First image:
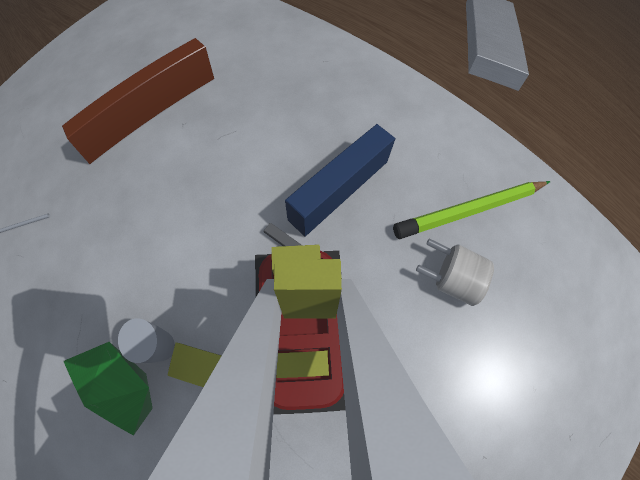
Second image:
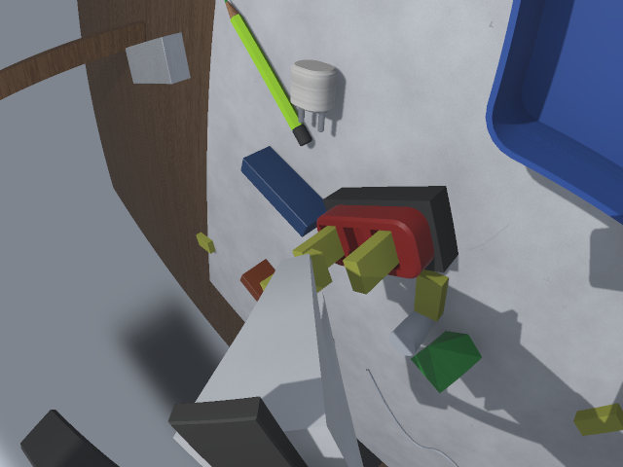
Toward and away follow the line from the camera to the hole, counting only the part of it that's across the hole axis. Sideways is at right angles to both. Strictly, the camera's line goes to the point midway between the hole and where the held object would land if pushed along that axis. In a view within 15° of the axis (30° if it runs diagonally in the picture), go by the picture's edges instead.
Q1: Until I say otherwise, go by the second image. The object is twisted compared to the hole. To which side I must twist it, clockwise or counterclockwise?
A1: Counterclockwise

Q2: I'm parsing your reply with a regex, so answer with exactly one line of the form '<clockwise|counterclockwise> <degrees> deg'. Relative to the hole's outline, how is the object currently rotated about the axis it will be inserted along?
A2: clockwise 3 deg

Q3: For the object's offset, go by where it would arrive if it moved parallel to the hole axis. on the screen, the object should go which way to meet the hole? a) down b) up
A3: a

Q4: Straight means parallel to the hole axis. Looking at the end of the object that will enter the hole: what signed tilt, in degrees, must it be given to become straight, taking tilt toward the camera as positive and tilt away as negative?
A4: -6°

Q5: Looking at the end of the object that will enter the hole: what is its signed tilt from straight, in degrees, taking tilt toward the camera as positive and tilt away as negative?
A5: 6°
